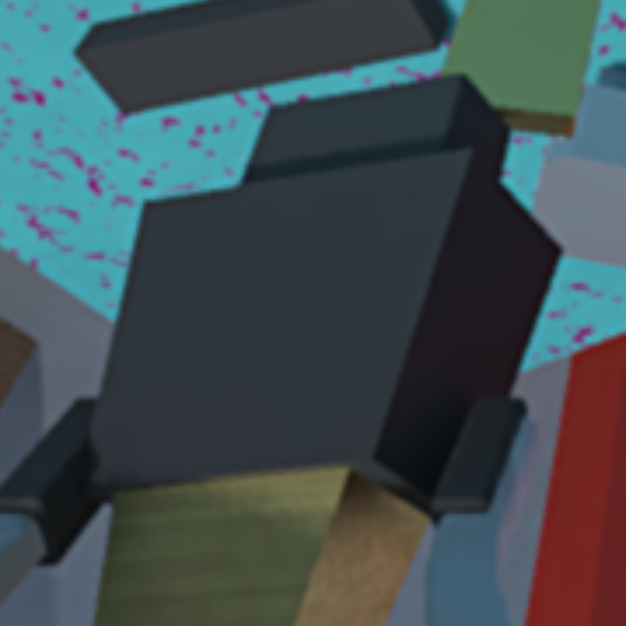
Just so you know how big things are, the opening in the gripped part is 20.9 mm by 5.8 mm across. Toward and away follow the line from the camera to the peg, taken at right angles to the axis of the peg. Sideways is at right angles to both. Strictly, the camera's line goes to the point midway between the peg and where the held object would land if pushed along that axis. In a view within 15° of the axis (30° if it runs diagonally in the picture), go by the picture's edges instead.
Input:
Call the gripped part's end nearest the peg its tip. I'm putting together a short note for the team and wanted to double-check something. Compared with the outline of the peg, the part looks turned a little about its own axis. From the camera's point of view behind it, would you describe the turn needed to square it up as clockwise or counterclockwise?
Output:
Clockwise
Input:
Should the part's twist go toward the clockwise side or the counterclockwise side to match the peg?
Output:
clockwise
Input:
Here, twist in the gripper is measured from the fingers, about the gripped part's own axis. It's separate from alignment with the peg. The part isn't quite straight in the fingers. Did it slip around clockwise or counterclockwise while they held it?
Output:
It slipped around counterclockwise, 15 degrees.
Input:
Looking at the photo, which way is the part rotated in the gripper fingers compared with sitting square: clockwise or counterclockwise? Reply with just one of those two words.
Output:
counterclockwise
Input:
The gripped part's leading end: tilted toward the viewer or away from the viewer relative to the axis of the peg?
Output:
toward
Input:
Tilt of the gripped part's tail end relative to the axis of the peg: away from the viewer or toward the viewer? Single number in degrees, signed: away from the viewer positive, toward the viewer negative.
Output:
12
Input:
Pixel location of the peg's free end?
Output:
(501, 124)
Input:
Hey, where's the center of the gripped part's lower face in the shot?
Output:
(392, 117)
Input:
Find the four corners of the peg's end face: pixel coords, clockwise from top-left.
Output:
(437, 111), (565, 125), (564, 137), (437, 123)
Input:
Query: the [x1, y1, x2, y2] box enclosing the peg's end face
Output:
[437, 111, 565, 137]
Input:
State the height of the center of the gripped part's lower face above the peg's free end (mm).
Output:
3.8
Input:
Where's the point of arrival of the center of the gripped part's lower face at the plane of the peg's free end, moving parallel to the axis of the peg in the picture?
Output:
(399, 98)
